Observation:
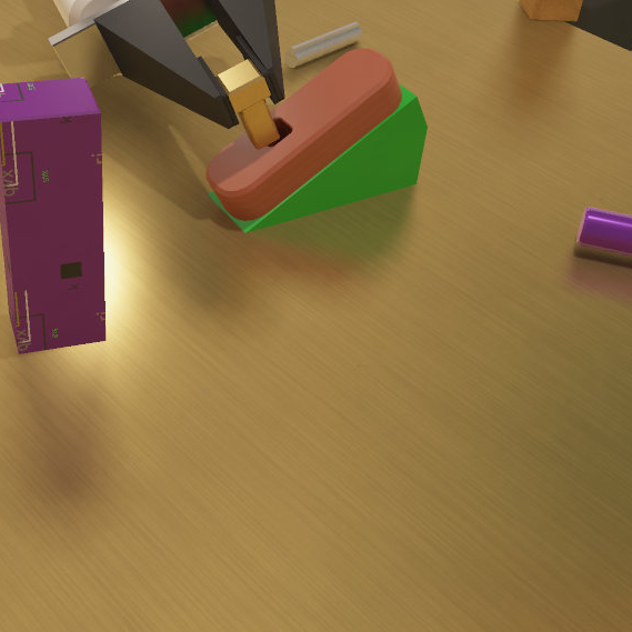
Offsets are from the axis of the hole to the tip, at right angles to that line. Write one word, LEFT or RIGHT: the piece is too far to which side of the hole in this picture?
LEFT
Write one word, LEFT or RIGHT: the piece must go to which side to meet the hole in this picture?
RIGHT
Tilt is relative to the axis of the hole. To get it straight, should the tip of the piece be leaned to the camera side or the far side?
Lean it 3° to the far side.
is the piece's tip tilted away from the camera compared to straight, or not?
no
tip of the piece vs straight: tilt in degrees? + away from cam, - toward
-3°
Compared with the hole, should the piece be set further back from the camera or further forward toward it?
Further back
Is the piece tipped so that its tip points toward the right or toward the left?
Its tip points toward the left.
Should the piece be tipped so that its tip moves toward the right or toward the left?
Its tip should move toward the right.
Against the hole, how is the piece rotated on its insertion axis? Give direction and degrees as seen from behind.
Clockwise 10°
